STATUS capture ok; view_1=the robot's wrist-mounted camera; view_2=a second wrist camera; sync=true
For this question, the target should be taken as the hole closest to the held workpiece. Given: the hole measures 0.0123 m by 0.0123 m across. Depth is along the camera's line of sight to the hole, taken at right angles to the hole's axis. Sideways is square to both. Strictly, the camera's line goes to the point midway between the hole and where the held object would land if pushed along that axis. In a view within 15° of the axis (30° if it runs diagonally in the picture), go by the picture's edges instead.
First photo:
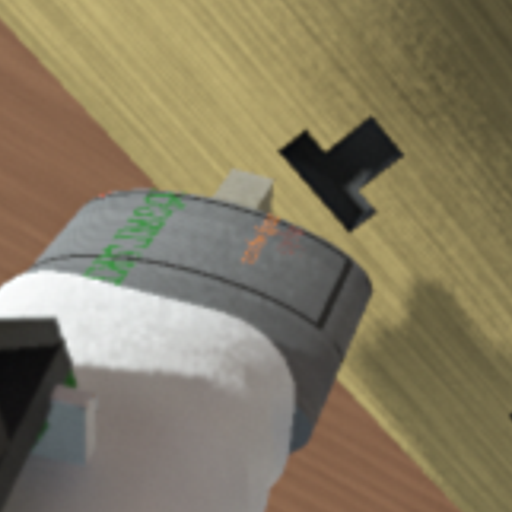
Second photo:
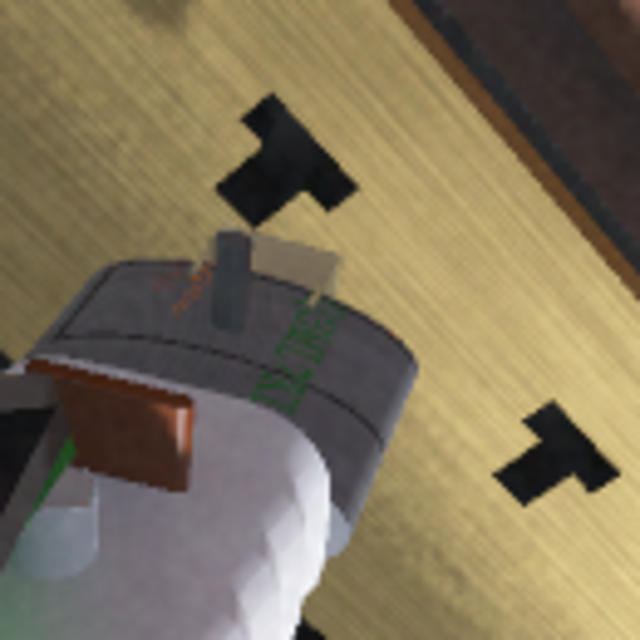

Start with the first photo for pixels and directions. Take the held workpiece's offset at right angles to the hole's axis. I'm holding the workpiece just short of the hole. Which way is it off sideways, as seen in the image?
Left.
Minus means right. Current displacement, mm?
4.9 mm
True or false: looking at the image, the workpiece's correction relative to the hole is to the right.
True
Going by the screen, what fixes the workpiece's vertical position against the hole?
Bring it lower
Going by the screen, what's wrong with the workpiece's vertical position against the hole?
It's high
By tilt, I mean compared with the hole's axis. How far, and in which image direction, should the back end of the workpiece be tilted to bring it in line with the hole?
1.9° to the left
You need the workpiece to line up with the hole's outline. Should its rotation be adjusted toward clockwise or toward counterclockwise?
It should be adjusted toward clockwise.
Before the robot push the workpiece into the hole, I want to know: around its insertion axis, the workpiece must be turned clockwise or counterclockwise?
Clockwise
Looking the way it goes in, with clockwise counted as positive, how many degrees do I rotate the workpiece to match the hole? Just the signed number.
+38.7
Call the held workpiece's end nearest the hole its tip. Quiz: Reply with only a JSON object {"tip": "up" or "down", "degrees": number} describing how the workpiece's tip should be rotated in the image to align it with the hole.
{"tip": "down", "degrees": 1.5}
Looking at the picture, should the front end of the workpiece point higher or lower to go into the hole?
lower
